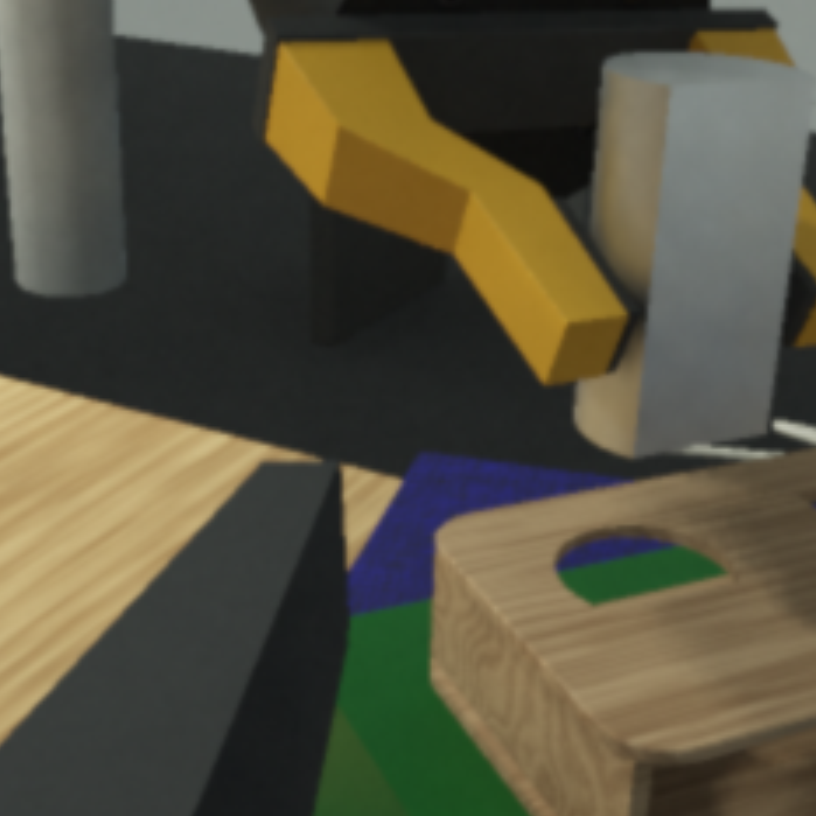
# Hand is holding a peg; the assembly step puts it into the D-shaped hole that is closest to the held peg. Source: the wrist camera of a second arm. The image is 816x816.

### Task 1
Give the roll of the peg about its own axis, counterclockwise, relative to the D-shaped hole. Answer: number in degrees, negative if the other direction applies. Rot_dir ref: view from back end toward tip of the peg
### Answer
0.5

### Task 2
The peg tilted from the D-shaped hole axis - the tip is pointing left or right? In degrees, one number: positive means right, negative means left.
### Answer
0.0

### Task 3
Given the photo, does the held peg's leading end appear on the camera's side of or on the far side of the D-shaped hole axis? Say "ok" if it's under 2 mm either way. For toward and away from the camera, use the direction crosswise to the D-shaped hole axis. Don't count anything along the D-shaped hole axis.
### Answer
ok
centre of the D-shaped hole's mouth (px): (645, 569)
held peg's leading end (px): (669, 423)
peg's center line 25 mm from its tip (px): (687, 265)
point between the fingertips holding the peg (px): (716, 332)
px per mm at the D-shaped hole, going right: 6.4
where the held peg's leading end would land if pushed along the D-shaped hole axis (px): (653, 572)
